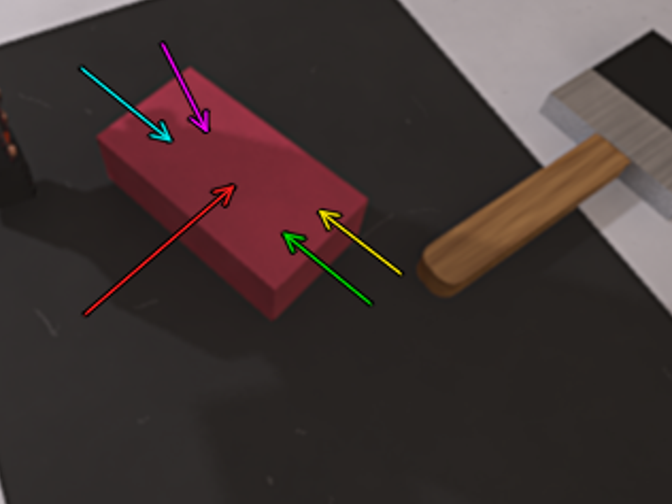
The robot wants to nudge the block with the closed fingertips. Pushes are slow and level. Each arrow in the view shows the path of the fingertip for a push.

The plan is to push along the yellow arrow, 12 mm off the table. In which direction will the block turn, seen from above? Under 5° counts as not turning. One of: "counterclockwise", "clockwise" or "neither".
counterclockwise
